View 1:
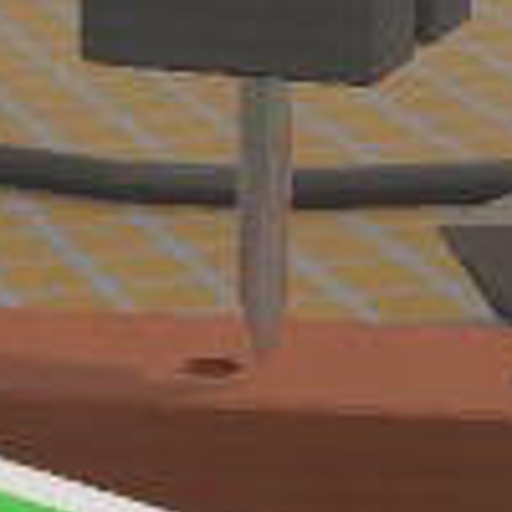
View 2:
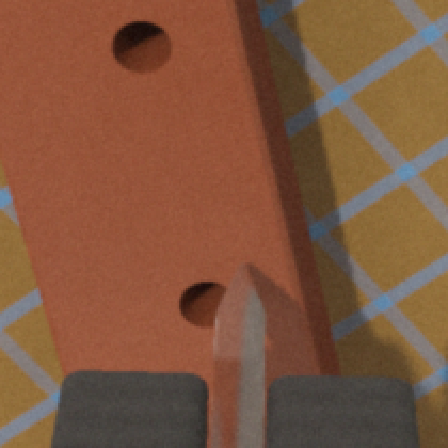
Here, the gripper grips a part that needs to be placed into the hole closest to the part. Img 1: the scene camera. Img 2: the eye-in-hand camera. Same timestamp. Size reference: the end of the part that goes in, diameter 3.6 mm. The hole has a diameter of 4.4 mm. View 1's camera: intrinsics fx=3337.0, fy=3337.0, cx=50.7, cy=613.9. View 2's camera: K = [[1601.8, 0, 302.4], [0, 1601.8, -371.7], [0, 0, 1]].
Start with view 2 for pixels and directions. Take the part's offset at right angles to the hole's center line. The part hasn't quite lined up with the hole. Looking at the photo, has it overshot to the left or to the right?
It has overshot to the right.
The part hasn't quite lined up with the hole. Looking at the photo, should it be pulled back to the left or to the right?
It should be pulled back to the left.
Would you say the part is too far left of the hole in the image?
No
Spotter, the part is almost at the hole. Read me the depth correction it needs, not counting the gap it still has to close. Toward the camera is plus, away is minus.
-5.0 mm
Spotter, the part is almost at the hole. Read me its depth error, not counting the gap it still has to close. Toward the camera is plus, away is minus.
+5.0 mm
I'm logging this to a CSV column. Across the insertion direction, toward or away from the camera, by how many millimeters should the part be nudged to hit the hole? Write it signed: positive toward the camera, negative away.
-5.0
